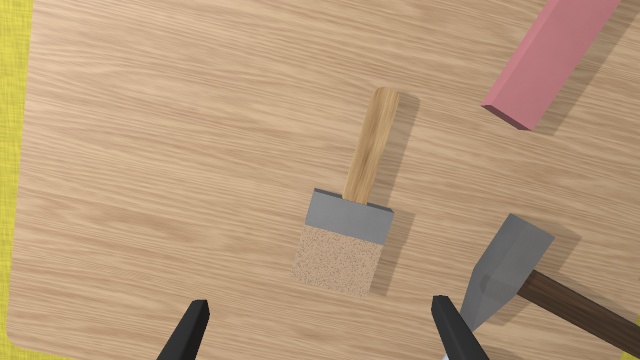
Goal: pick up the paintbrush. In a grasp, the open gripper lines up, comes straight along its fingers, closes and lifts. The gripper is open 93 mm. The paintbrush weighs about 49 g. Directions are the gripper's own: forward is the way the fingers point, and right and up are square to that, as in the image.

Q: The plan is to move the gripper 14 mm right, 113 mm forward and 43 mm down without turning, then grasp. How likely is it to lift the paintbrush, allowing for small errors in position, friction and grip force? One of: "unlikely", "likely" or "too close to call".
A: likely

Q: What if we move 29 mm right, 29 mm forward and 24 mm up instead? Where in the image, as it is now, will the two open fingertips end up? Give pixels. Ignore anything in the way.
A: (282, 219) and (482, 216)

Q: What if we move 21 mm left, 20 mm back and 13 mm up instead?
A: (126, 323) and (392, 318)
